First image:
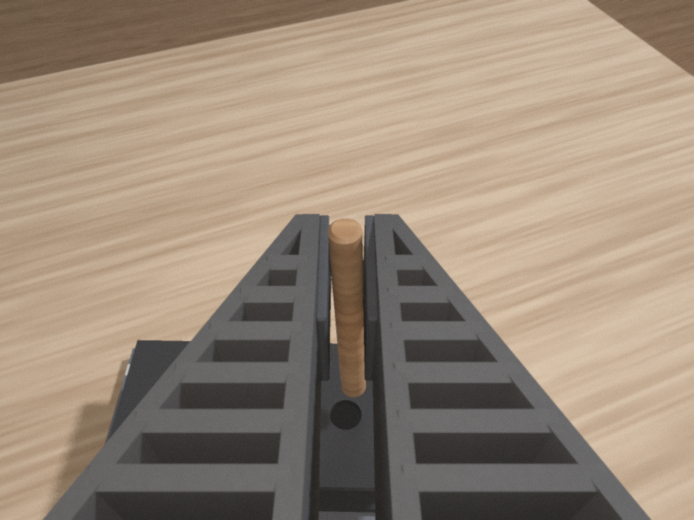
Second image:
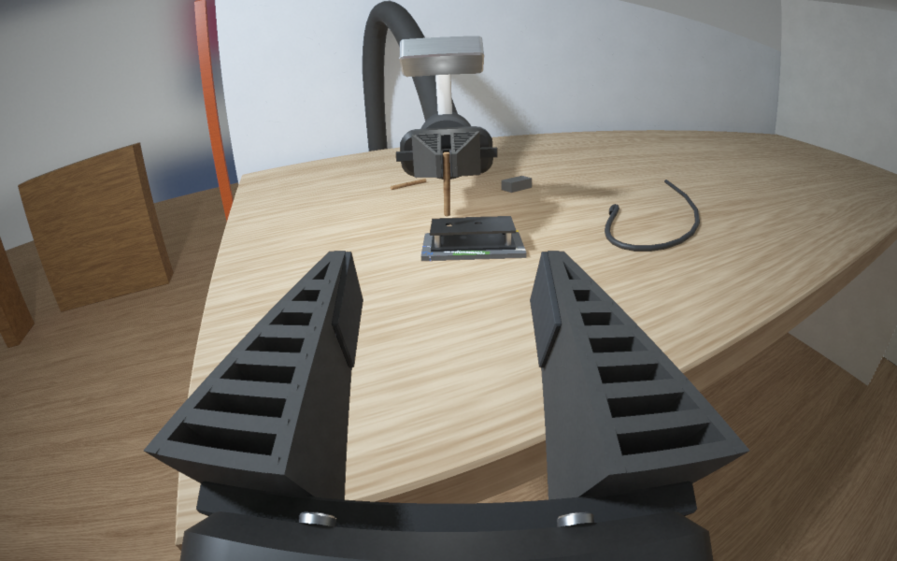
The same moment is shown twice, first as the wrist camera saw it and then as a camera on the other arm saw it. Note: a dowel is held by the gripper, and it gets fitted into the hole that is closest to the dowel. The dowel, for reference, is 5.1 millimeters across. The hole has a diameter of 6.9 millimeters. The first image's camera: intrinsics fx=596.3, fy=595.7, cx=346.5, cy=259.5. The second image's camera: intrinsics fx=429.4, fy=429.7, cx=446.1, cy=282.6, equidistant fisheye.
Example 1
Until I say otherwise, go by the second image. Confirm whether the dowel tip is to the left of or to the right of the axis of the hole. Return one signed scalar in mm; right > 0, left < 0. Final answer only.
-1.7
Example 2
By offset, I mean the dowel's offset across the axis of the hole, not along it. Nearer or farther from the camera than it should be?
nearer
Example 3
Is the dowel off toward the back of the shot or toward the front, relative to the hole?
Toward the front
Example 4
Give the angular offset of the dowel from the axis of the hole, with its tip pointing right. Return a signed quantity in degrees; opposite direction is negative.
-2
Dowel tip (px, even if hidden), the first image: (353, 387)
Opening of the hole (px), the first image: (345, 414)
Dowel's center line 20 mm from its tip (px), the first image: (350, 335)
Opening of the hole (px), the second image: (449, 224)
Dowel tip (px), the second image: (447, 215)
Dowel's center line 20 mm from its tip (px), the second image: (446, 190)
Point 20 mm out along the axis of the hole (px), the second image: (448, 199)
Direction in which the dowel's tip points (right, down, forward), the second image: [0.01, 0.89, 0.46]
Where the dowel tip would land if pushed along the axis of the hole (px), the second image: (447, 225)
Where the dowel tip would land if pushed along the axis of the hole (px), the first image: (353, 405)
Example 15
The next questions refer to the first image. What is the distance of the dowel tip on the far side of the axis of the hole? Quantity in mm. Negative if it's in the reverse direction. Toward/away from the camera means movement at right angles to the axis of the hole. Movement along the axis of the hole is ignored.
2.2
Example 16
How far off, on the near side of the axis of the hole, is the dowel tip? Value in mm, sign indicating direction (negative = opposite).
-2.2
